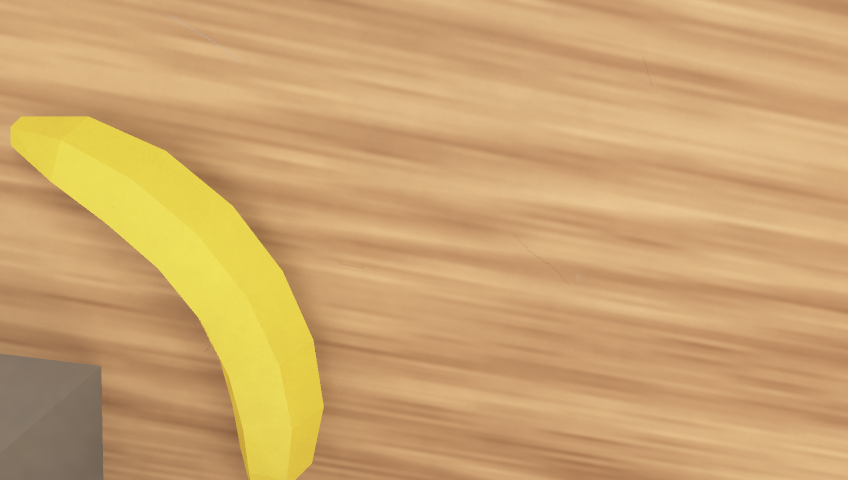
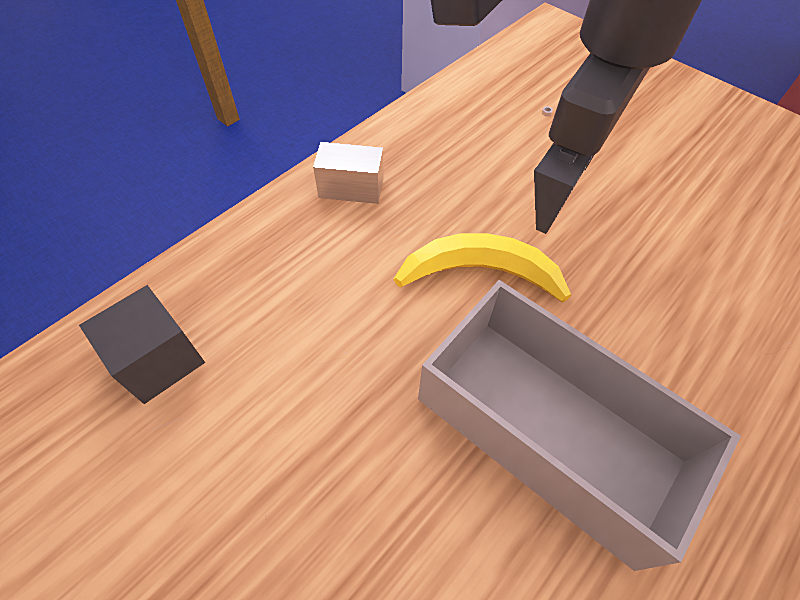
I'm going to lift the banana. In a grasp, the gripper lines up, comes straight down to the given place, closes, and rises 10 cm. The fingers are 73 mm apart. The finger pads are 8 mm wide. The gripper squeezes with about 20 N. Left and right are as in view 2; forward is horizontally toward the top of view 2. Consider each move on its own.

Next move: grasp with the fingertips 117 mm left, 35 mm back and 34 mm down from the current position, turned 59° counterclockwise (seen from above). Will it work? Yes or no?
No

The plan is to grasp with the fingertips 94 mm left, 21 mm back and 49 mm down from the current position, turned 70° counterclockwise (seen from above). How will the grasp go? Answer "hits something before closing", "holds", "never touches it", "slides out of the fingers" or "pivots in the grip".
holds
